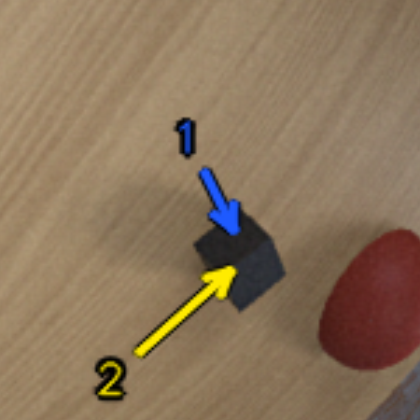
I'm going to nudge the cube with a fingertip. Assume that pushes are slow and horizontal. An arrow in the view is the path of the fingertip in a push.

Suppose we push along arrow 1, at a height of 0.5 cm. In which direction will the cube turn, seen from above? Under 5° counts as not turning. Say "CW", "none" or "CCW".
CW
